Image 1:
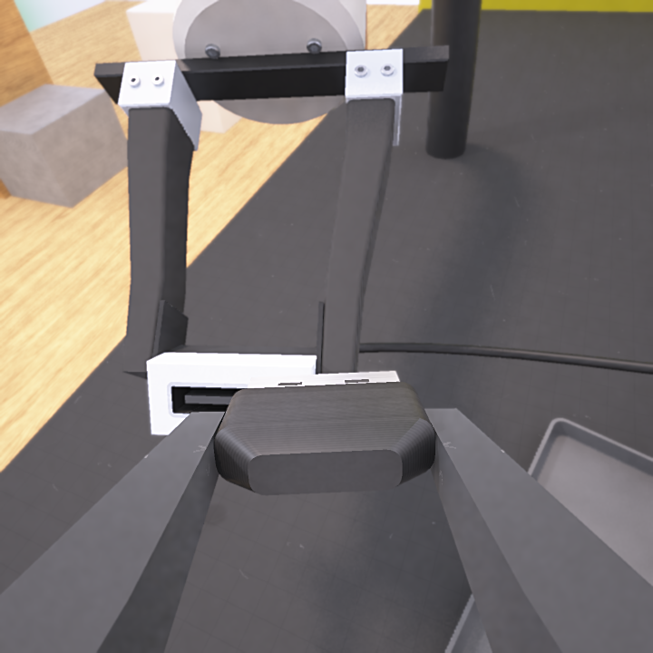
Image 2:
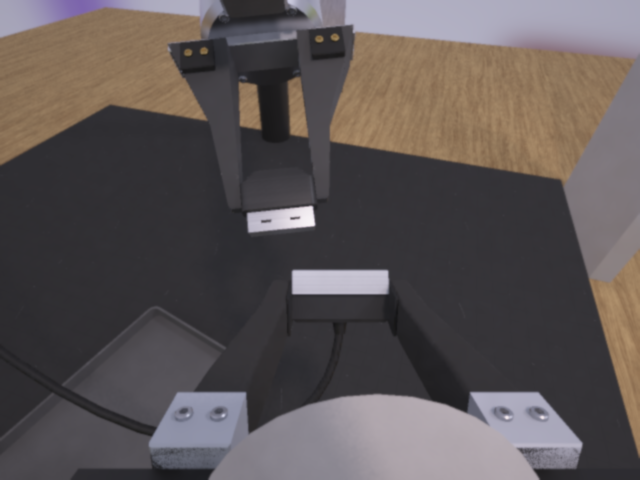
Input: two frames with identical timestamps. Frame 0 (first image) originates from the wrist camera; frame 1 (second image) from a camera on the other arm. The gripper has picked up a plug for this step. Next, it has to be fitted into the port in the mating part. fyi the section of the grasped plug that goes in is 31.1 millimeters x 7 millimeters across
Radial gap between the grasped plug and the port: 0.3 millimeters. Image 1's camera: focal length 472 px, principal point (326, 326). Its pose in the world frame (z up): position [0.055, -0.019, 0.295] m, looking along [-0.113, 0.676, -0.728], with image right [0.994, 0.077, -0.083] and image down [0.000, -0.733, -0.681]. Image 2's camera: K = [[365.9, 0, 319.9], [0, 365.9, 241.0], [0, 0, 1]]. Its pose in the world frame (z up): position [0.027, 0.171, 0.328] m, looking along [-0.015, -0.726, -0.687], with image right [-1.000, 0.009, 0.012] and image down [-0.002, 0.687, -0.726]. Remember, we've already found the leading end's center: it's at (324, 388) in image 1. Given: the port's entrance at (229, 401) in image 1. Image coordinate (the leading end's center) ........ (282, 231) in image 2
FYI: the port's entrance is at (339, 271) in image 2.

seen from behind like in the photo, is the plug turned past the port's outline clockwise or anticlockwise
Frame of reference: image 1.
anticlockwise

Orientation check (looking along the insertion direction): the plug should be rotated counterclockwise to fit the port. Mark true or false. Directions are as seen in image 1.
False

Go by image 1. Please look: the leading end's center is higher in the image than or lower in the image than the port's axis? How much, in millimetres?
Higher, 10 mm

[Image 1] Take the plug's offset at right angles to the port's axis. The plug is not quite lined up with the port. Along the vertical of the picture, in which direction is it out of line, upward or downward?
Upward

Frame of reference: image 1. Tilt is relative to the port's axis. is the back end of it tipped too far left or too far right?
right

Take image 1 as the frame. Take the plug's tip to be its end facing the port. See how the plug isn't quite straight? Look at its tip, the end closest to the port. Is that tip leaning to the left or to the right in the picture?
Left
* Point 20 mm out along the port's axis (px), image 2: (338, 232)
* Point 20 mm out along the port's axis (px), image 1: (201, 430)
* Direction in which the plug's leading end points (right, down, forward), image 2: [0.12, 0.95, -0.27]

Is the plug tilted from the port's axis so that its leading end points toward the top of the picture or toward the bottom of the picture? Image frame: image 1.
Up
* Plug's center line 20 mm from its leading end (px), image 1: (324, 435)

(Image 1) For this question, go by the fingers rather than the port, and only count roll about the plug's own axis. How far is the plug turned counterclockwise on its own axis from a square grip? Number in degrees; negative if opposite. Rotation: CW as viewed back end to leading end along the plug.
2
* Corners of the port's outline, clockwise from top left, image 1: (170, 385), (288, 389), (288, 417), (172, 413)
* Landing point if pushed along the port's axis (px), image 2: (281, 270)
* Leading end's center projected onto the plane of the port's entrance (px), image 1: (332, 367)
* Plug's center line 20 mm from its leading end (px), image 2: (278, 193)
